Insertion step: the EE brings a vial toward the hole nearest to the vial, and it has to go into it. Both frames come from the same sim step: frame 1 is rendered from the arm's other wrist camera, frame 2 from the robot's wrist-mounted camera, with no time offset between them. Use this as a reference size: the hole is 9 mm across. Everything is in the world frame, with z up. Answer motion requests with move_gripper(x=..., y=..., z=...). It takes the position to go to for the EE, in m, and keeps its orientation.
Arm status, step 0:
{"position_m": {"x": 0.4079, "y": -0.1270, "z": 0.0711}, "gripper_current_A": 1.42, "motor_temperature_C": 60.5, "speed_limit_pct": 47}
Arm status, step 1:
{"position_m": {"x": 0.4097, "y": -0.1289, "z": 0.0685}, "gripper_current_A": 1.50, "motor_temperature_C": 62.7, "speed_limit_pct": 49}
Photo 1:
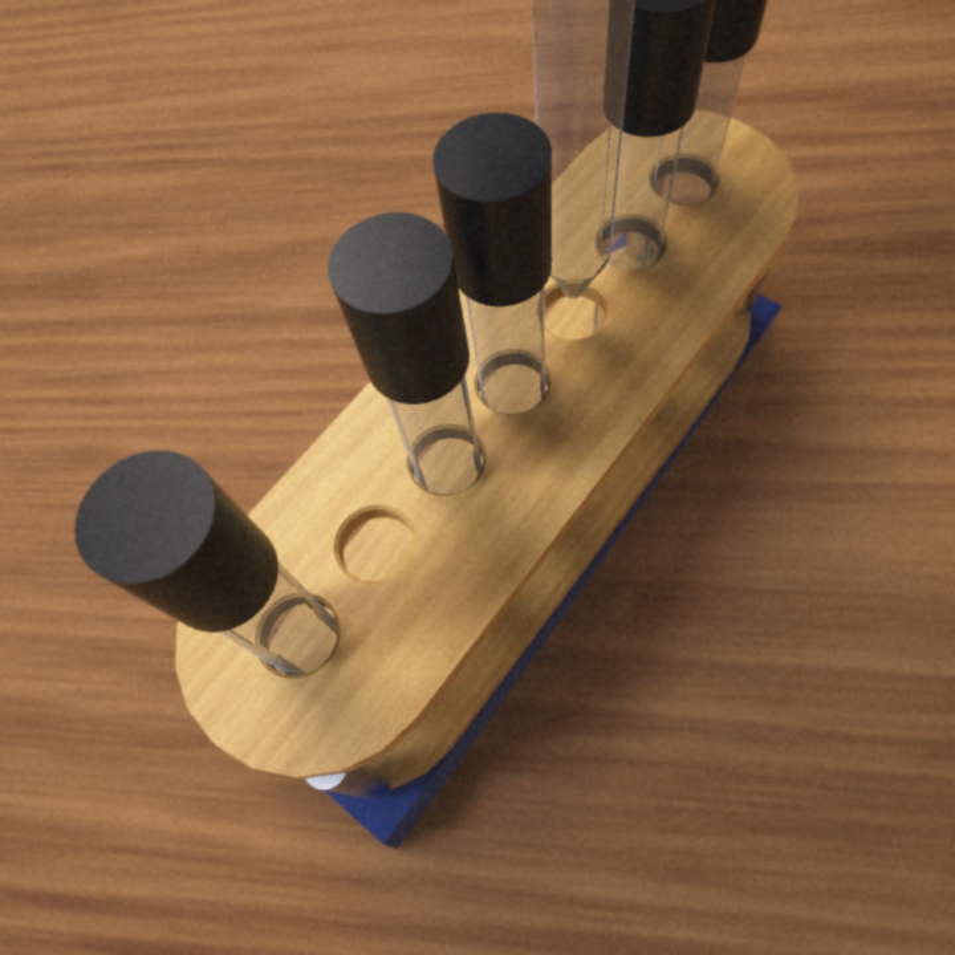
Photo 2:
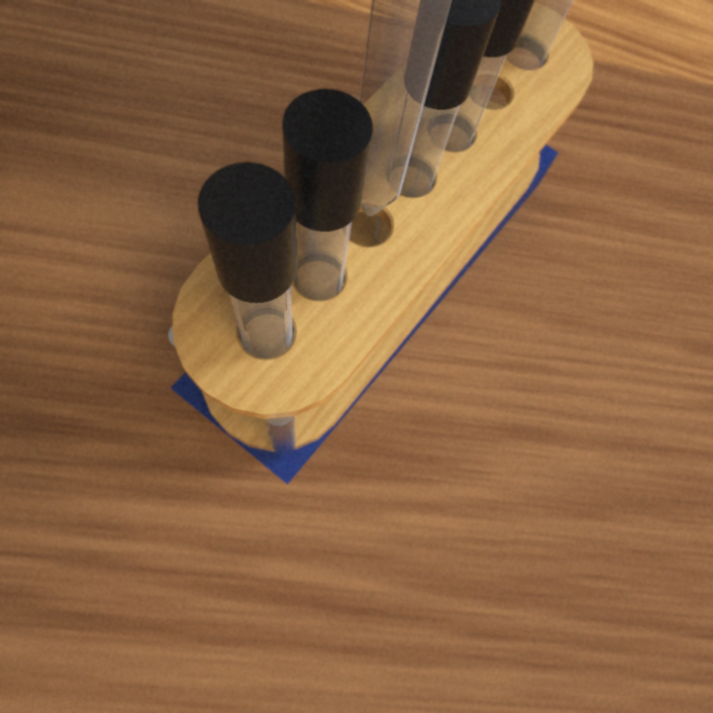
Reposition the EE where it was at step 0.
move_gripper(x=0.4079, y=-0.1270, z=0.0711)

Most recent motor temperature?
62.7 C
